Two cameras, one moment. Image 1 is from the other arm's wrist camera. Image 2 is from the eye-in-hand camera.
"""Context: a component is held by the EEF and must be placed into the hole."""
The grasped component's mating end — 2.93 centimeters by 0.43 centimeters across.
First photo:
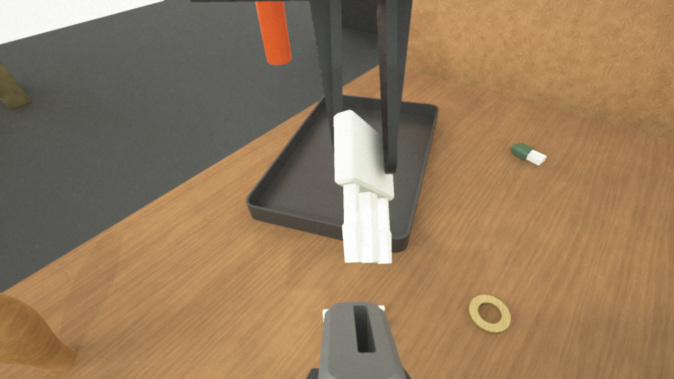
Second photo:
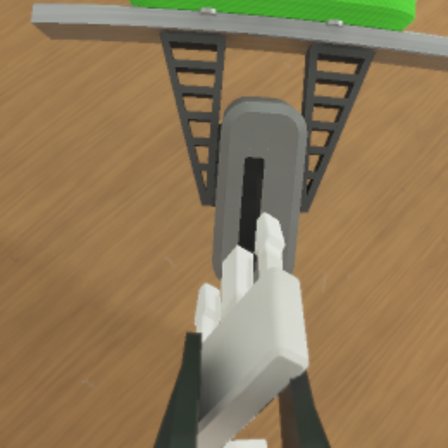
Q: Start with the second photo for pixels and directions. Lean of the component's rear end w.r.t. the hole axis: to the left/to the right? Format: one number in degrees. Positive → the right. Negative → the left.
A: -1.6
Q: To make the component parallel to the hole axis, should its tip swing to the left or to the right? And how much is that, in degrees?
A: 1.6° left
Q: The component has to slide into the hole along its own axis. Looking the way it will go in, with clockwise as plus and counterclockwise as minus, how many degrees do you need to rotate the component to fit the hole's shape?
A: -30.5°
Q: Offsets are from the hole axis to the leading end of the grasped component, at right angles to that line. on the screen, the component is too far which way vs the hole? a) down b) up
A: a
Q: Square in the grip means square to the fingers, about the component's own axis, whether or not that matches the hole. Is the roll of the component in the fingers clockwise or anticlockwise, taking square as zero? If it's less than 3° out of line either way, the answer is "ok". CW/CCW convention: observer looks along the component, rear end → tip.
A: Clockwise
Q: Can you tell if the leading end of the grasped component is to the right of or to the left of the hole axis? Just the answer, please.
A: Left
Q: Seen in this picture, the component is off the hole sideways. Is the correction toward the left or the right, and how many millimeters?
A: Toward the right, 3.5 mm
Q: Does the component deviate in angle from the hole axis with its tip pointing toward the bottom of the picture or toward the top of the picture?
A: Up
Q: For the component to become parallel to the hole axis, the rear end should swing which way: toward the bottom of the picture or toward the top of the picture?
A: Up
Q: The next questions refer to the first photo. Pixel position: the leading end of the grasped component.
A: [370, 262]
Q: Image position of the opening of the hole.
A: [363, 325]
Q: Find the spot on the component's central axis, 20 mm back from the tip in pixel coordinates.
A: [368, 202]
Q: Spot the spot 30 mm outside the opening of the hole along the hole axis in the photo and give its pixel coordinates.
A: [362, 230]
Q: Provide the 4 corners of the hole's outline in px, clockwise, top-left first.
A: [353, 305], [366, 305], [376, 352], [357, 352]
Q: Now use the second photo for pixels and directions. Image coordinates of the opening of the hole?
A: [250, 216]
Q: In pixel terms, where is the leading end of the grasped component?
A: [237, 257]
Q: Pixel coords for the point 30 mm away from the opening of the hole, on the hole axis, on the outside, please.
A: [254, 250]
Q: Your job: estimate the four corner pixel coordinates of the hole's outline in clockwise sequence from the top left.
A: [244, 156], [265, 158], [255, 273], [236, 272]
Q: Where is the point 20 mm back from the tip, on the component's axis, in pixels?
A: [237, 314]
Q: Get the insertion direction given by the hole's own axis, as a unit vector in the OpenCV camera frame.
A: [-0.12, -0.27, 0.95]
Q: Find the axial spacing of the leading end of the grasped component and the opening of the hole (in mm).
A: 18.4
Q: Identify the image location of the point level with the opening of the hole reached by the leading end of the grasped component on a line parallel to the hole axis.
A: [236, 235]
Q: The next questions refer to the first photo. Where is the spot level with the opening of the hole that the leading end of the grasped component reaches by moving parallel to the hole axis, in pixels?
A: [371, 317]
